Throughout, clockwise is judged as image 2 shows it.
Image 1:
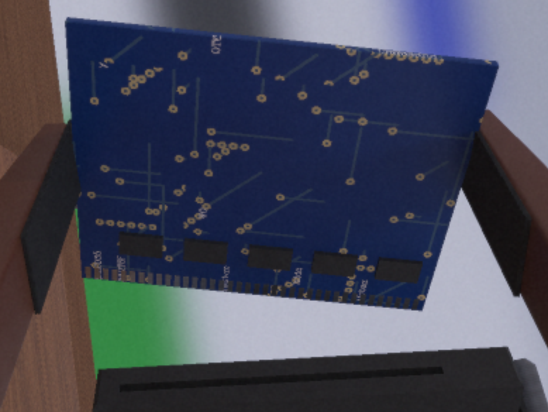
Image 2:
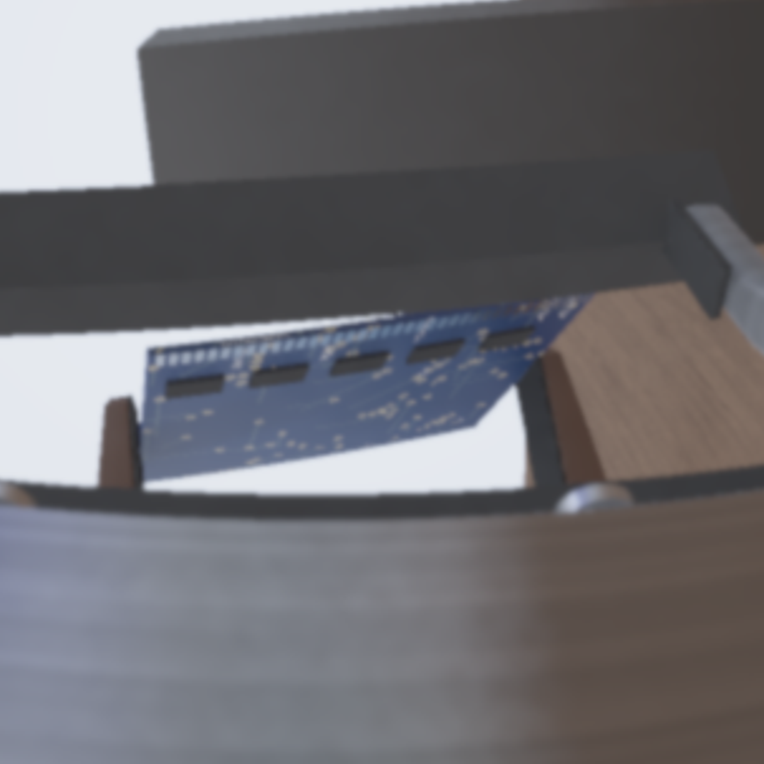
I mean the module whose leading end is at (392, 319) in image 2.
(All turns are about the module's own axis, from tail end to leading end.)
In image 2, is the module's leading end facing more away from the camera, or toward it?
Toward
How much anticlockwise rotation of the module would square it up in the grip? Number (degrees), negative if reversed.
-4.7
